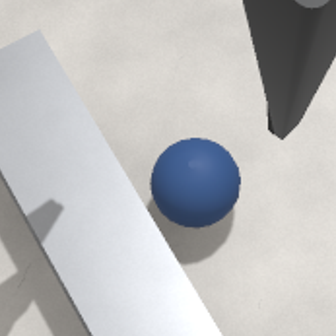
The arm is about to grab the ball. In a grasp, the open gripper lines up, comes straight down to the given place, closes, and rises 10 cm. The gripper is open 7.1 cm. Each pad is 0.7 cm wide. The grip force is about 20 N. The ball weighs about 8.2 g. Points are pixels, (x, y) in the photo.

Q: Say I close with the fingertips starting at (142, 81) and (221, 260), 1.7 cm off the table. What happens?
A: It's held firmly, and lifts cleanly.
